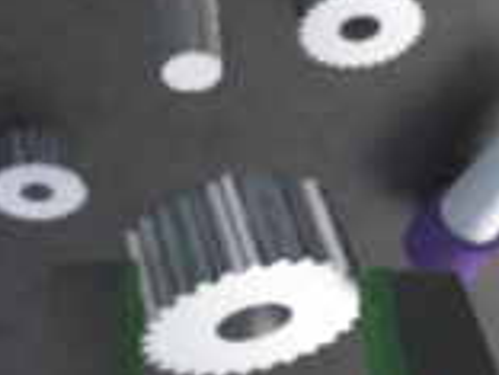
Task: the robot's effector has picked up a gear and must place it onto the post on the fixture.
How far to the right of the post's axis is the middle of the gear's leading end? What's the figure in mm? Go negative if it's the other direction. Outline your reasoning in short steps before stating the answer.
Leading end at (226, 235), post at (191, 72)
Gap along the axis ≈ 17.7 mm
Pushed straight on, it lands at (213, 88)
Its miss has a component of 20.5 px to the right
Scale that way ≈ 9.76 px/mm
Offset = 20.5 / 9.76 = 2.1 mm
=> +2.1
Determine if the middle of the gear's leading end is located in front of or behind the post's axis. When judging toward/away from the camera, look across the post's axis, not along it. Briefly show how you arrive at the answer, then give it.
Leading end at (226, 235), post at (191, 72)
Gap along the axis ≈ 17.7 mm
Pushed straight on, it lands at (213, 88)
Its miss has a component of 17.7 px away from the viewer
Scale that way ≈ 6.05 px/mm
Offset = 17.7 / 6.05 = 2.9 mm
=> Behind
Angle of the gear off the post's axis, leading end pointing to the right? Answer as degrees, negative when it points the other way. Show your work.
Leading end at (226, 235)
10 mm back along its center line: (256, 329)
If it were straight, that would be at (235, 331)
The difference has a component of 21.9 px to the right
At about 11.33 px/mm, that's 21.9 / 11.33 = 1.9 mm
Its tail end leans asin(1.9 / 10) = 11° that way, so its leading end points to the left
=> -11
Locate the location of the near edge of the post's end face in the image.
(190, 53)
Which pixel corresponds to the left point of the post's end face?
(163, 74)
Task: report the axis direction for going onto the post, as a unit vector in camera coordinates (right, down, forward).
[0.03, -0.77, 0.63]
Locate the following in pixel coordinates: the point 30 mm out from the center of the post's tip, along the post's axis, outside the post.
(211, 340)
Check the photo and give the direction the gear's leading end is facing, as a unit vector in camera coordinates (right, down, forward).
[-0.17, -0.76, 0.63]
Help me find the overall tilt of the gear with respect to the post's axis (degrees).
11°
